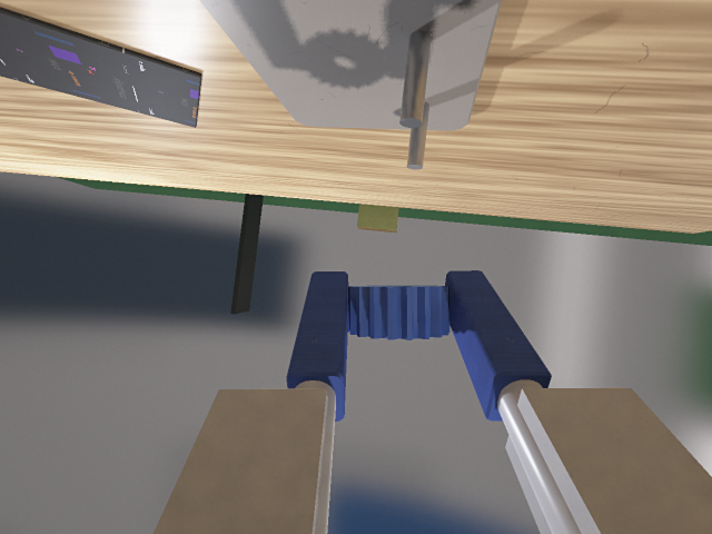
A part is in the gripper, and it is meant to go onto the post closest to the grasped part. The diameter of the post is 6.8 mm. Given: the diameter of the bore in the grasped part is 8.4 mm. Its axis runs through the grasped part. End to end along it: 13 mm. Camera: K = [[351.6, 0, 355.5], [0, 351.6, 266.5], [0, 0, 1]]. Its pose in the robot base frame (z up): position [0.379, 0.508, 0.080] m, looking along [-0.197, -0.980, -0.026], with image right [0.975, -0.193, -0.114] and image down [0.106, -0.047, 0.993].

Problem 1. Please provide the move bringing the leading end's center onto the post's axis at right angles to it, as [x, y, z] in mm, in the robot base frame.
[-2.0, -7.1, 0.0]
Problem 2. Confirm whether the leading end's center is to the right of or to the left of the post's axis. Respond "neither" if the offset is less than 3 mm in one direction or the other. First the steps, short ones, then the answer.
Leading end at (397, 286), post at (410, 123)
Gap along the axis ≈ 49.5 mm
Pushed straight on, it lands at (416, 112)
Its miss has a component of 4.7 px right
Scale that way ≈ 3.44 px/mm
Offset = 4.7 / 3.44 = 1.4 mm
So: neither
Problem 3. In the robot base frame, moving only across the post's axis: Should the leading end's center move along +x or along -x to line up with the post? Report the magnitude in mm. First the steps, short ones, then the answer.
Move right ≈ -1.4 mm, along [1.00, -0.08, 0.00]
Move to the far side ≈ 7.2 mm, along [-0.08, -1.00, 0.00]
x: -1.4 × 1.0 + 7.2 × -0.08 = -2.0 mm
So: -x, 2.0 mm
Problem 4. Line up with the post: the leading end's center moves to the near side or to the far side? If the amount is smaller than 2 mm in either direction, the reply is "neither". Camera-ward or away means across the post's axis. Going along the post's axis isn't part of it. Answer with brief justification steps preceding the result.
Leading end at (397, 286), post at (410, 123)
Gap along the axis ≈ 49.5 mm
Pushed straight on, it lands at (416, 112)
Its miss has a component of 11.4 px to the near side
Scale that way ≈ 1.58 px/mm
Offset = 11.4 / 1.58 = 7.2 mm
So: far side
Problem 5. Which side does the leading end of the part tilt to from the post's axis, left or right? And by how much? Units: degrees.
left, 7 degrees
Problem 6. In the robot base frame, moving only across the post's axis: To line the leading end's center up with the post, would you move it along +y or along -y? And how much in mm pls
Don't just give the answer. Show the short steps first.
Move right ≈ -1.4 mm, along [1.00, -0.08, 0.00]
Move to the far side ≈ 7.2 mm, along [-0.08, -1.00, 0.00]
y: -1.4 × -0.08 + 7.2 × -1.0 = -7.1 mm
So: -y, 7.1 mm
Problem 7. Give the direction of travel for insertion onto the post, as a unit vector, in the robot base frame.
[0.00, 0.00, -1.00]
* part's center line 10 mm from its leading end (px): (397, 322)
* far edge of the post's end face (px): (410, 127)
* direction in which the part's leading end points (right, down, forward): [-0.01, -1.00, 0.04]
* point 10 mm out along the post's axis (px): (407, 155)
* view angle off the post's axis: 66 degrees
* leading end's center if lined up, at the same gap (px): (392, 285)
